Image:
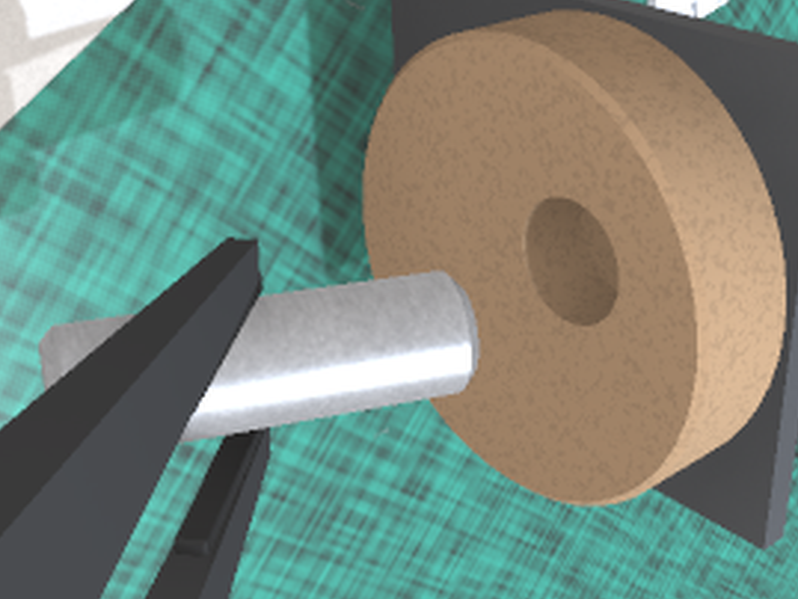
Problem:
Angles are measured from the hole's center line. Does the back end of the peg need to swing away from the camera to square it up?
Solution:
No
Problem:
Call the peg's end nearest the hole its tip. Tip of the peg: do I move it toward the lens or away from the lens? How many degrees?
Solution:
Away from the lens, 15°
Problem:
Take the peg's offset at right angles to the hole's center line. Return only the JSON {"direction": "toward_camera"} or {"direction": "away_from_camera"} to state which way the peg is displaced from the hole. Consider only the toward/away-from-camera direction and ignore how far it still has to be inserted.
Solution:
{"direction": "toward_camera"}
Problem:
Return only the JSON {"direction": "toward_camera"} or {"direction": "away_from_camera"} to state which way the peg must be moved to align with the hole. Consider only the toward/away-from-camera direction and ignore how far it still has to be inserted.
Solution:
{"direction": "away_from_camera"}
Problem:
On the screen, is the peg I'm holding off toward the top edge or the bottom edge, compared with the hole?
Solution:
bottom
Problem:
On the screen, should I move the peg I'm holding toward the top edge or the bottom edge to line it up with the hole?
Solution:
top
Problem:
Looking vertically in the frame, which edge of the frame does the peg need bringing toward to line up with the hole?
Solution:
The top edge
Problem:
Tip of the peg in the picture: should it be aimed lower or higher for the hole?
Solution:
higher
